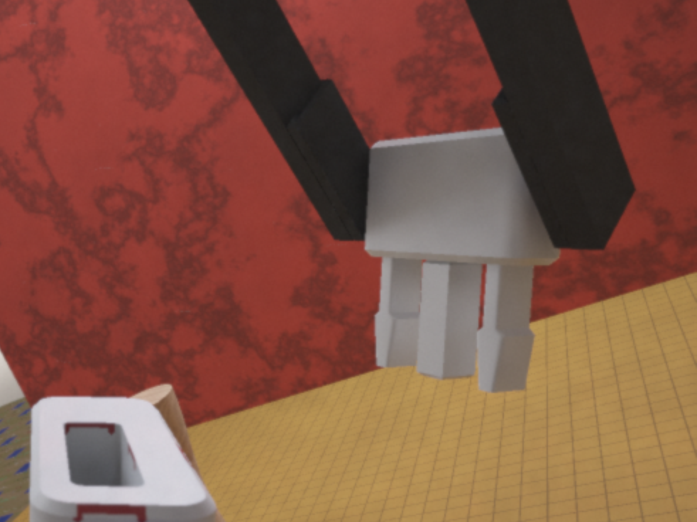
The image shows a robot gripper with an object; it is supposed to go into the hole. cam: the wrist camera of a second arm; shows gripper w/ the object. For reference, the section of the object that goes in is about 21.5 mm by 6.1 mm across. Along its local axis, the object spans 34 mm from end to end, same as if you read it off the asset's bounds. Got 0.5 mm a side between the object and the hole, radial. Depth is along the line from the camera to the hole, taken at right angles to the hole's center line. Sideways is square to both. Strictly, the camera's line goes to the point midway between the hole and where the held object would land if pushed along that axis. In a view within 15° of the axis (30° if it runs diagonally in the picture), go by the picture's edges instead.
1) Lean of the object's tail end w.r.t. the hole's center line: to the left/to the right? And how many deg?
0°
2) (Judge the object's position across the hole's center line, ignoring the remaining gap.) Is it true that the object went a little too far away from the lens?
Yes
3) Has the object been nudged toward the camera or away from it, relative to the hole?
Away from it
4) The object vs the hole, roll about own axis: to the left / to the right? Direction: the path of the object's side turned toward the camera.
Right
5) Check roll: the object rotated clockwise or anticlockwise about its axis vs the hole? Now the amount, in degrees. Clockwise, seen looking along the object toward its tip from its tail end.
Anticlockwise, 22°
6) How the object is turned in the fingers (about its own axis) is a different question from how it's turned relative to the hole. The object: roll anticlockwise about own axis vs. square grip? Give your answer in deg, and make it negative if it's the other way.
-11
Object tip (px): (445, 376)
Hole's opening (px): (99, 450)
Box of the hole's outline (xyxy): [62, 421, 147, 487]
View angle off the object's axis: 80°
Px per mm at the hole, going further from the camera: 3.5
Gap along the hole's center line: 2.8 mm
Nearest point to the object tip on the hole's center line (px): (99, 425)
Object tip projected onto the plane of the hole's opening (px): (444, 395)
